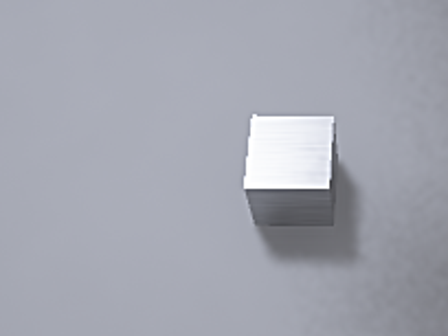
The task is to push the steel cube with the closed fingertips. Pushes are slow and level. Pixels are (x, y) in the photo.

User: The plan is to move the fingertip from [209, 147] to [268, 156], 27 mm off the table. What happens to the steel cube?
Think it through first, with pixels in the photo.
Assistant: In the photo, it goes mostly right.
The center of mass is at [293, 171]. Projected to the push's height, it's at [291, 158].
The push's line passes through the center of mass.
Pushing right, through the center of mass, slides it with almost no turn.
Answer: It slides along with almost no turn.
